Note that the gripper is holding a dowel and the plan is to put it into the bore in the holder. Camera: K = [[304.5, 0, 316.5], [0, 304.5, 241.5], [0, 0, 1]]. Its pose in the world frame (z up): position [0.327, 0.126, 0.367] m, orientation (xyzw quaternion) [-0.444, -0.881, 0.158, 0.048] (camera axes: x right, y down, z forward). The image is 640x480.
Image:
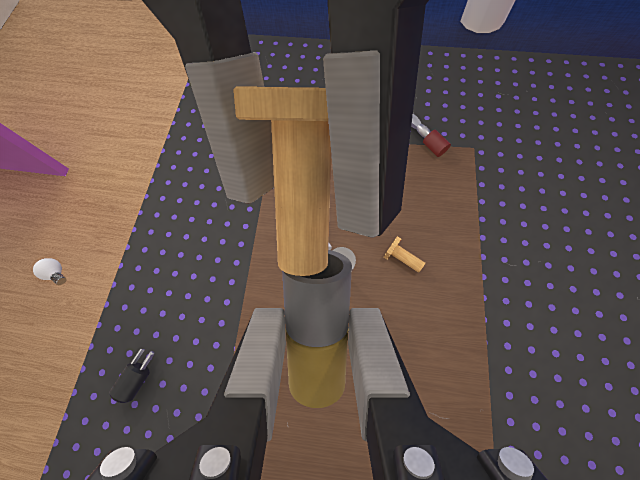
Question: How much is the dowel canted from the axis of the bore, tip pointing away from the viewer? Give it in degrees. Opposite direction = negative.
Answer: 0

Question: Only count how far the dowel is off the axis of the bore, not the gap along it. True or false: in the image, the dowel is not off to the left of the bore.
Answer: False

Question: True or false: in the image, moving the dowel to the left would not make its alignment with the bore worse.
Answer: False

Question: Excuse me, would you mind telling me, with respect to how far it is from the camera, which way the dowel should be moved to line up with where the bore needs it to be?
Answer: Farther from the camera

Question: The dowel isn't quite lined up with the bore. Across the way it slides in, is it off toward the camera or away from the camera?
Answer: toward

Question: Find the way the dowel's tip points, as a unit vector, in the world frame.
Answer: [0.60, 0.39, -0.70]

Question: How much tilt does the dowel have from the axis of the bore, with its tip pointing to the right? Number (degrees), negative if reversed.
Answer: -1

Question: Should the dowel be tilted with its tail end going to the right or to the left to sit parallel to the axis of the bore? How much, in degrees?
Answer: Left, 1 deg

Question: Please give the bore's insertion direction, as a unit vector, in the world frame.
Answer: [0.59, 0.40, -0.70]

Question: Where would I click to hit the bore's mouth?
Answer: x=316, y=264

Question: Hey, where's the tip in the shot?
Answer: x=302, y=262

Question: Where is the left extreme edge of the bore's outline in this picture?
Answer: x=290, y=265

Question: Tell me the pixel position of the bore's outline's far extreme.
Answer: x=316, y=252

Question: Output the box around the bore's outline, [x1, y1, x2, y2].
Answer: [290, 252, 343, 278]

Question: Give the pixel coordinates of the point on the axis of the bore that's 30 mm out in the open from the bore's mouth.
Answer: x=316, y=157

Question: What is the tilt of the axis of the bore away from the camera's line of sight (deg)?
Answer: 60 deg

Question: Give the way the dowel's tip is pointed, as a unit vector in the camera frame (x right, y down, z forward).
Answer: [-0.02, 0.90, 0.43]

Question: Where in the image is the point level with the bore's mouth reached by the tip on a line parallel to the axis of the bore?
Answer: x=303, y=267
